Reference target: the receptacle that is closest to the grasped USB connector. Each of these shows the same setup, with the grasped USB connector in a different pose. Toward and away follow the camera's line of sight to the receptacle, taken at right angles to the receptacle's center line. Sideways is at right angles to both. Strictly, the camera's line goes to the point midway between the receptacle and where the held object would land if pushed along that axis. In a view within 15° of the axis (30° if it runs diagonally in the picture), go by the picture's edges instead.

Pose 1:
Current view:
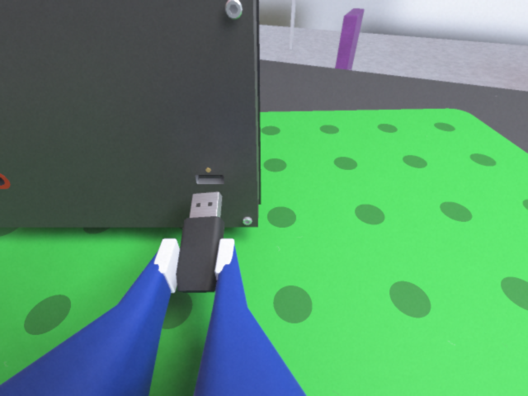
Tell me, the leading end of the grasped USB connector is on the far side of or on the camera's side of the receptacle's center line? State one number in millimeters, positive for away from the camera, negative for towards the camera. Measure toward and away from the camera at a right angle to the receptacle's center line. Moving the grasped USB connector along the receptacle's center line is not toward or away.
4.2

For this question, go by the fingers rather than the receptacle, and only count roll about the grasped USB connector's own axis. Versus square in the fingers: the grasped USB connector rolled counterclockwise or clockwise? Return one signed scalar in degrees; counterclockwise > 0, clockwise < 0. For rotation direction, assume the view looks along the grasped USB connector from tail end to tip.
11

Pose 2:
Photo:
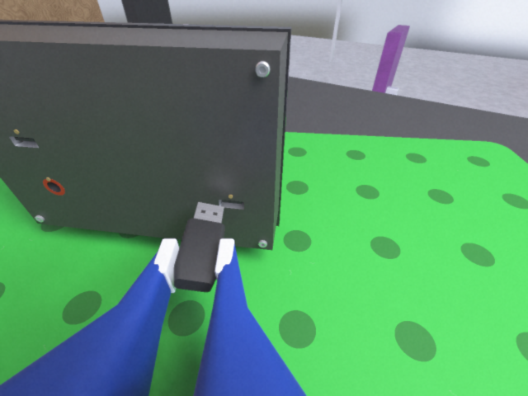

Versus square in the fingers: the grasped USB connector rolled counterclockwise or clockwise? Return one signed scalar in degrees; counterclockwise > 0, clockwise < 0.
-15

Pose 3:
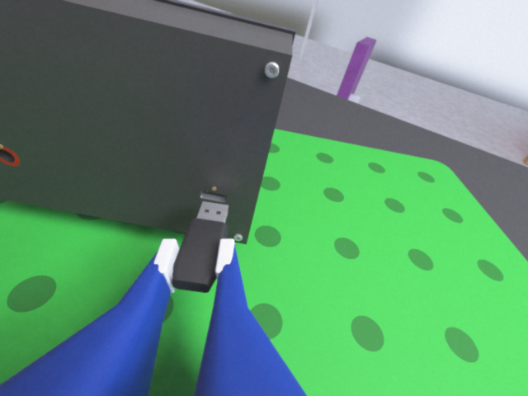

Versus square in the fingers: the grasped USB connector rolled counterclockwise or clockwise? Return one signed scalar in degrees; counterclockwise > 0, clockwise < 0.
-8

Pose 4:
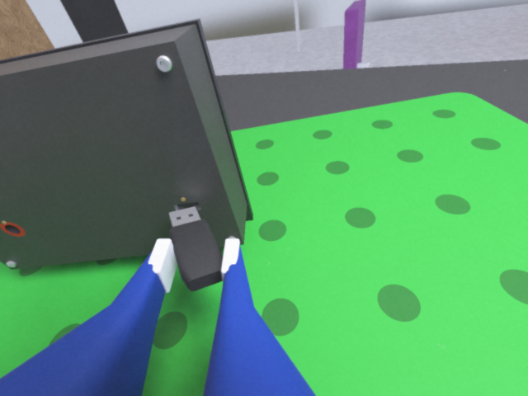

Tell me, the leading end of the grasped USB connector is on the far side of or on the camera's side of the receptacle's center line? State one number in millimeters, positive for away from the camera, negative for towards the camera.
-1.0

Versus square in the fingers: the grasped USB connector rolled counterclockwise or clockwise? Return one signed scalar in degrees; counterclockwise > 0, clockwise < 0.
-4

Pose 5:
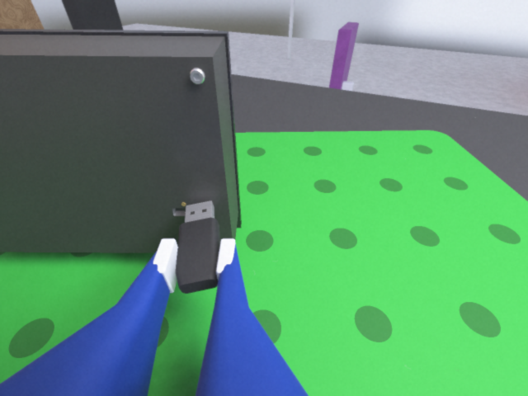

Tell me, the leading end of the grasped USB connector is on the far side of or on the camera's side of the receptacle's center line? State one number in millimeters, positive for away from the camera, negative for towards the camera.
-7.6

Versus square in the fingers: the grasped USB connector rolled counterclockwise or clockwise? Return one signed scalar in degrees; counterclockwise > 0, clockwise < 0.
7

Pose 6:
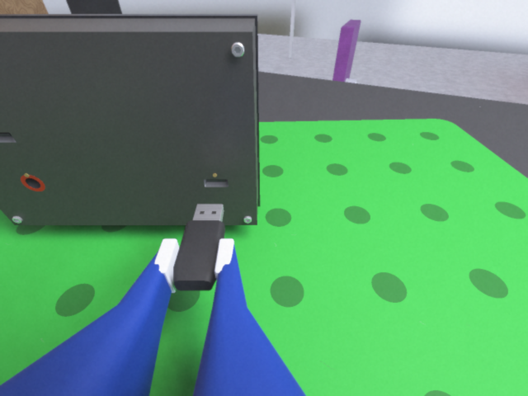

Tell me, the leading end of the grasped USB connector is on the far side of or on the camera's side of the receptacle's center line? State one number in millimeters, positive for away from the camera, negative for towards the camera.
0.0

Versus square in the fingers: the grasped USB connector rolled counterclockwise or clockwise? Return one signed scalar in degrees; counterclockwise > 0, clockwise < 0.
0

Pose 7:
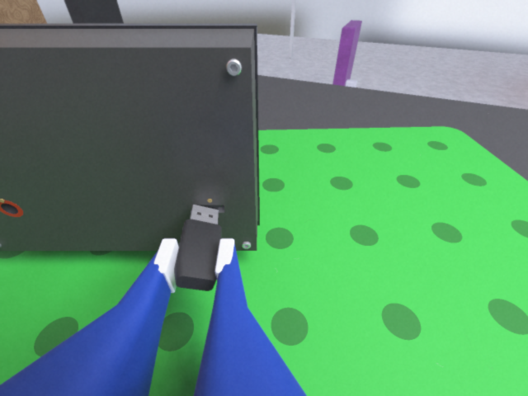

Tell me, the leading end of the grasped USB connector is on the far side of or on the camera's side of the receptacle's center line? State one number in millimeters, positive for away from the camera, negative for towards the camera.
1.3

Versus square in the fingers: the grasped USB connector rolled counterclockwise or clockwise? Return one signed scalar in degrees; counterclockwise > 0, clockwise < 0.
-21

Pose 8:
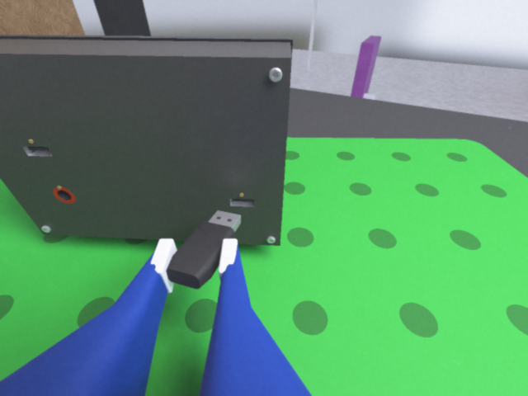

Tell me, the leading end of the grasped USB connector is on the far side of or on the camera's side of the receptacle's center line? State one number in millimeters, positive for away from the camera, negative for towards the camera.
-0.9

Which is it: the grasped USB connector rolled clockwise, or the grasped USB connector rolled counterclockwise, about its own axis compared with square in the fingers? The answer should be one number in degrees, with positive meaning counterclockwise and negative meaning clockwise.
-2
